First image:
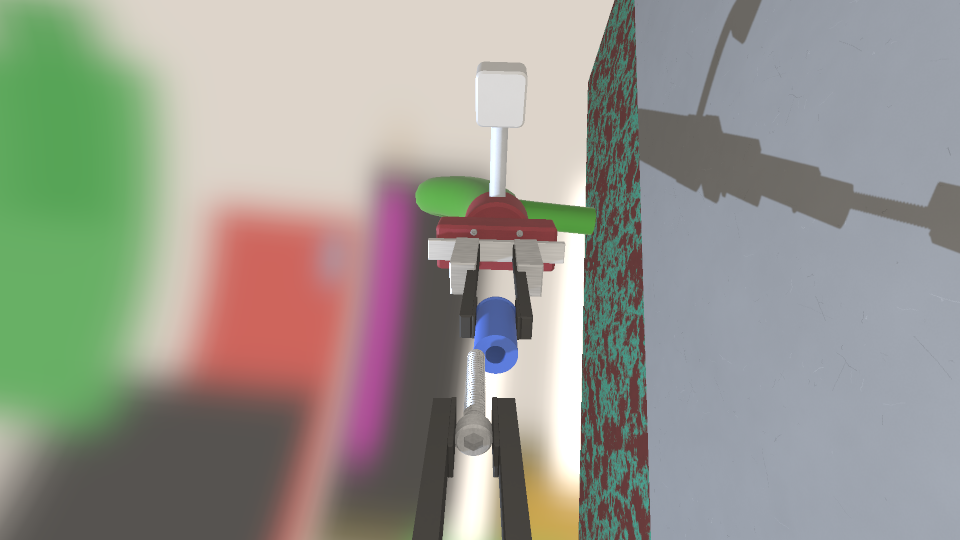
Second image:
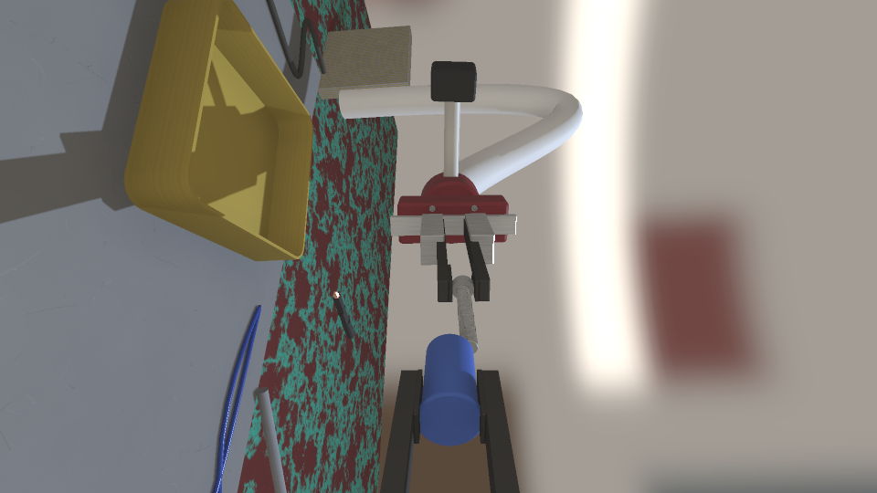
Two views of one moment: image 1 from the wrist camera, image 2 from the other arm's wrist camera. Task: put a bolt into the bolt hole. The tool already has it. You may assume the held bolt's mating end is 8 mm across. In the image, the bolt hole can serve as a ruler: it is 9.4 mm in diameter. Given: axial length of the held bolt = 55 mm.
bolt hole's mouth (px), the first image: (495, 354)
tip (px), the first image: (476, 356)
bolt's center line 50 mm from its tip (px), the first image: (473, 431)
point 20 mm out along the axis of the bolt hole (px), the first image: (495, 381)
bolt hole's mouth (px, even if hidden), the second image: (449, 354)
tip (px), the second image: (469, 348)
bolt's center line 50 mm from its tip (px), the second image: (462, 289)
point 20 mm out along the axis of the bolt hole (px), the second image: (449, 328)
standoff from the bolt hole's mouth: 3 mm
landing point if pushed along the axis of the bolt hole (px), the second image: (469, 352)
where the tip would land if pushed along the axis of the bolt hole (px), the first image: (476, 352)
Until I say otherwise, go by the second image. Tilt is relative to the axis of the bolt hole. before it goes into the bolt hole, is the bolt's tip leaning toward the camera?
no
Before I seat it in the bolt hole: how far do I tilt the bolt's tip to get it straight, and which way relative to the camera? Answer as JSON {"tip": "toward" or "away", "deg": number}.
{"tip": "toward", "deg": 4}
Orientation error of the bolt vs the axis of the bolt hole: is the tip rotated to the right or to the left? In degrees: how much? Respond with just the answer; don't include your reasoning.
right, 1 degree
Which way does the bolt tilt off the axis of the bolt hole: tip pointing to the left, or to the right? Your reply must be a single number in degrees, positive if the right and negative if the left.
+1
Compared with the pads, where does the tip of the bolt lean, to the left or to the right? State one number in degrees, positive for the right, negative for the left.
-1
